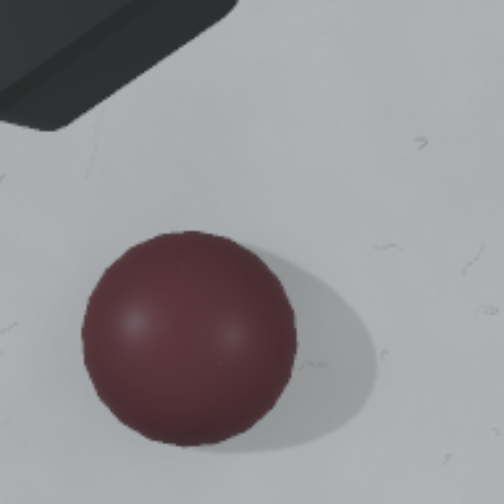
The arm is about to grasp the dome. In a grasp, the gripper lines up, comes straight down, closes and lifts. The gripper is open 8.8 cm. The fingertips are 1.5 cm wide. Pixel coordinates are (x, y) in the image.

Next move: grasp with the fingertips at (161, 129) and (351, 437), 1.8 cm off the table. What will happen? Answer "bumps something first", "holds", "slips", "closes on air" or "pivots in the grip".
slips
